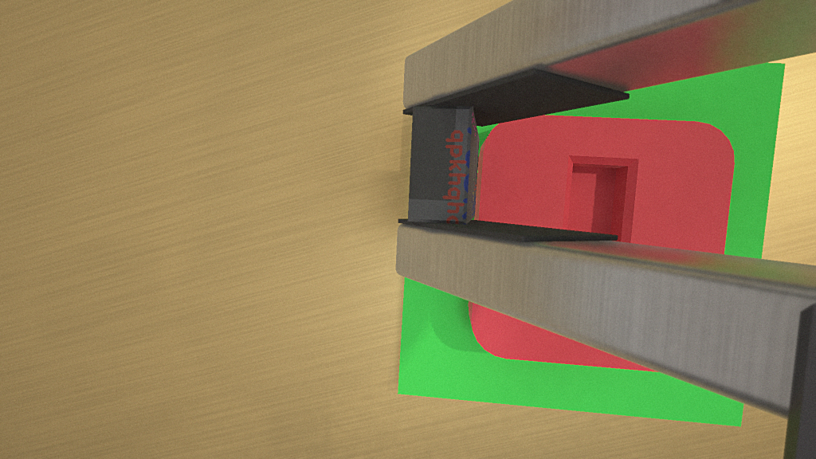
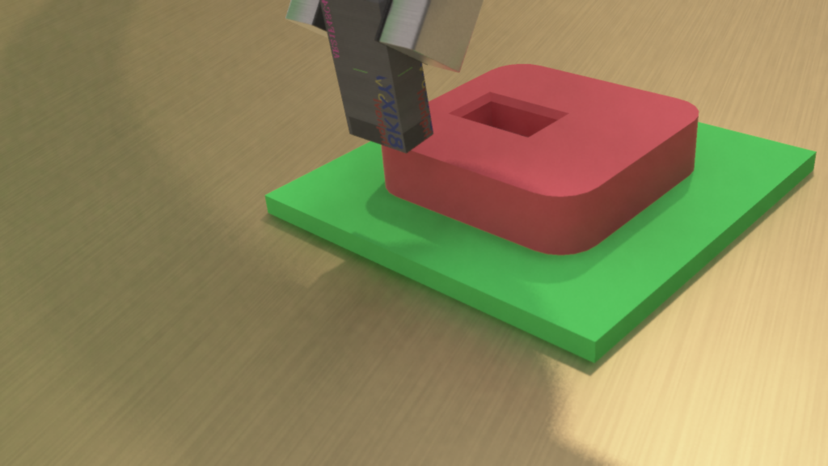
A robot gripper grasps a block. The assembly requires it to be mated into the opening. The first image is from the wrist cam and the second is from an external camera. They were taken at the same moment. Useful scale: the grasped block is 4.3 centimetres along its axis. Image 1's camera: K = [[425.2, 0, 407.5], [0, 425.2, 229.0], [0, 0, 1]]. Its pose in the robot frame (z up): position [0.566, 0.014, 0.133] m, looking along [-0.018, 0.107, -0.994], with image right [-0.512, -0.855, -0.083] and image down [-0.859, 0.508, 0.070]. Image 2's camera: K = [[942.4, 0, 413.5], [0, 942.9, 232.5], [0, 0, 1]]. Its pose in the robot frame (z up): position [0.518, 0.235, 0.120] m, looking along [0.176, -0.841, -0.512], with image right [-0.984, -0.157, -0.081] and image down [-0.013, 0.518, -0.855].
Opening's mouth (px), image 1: (598, 209)
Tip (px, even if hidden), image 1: (457, 177)
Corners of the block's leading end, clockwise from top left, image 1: (441, 140), (477, 141), (472, 214), (438, 212)
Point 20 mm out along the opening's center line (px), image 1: (628, 210)
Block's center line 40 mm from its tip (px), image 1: (440, 166)
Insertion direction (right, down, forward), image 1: [0.08, -0.07, 0.99]
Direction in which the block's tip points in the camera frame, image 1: [0.19, -0.07, 0.98]
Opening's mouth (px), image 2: (507, 113)
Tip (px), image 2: (391, 135)
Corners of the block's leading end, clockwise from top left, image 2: (352, 135), (377, 119), (430, 136), (406, 153)
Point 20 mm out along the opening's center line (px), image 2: (505, 49)
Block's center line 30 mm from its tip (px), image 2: (371, 33)
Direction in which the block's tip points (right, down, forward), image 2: [0.15, 0.80, 0.58]
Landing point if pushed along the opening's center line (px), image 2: (393, 160)
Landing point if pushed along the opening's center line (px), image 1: (456, 178)
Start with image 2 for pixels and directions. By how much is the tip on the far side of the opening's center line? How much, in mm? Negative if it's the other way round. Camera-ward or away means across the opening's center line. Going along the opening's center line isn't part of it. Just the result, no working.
-26.2
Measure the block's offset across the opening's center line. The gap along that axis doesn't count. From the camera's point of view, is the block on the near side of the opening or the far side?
The near side.
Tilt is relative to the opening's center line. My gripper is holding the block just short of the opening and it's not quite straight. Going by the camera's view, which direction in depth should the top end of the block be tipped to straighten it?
Away from the camera
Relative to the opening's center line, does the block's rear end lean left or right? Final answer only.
Left
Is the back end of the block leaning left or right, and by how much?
Left, 4.1°
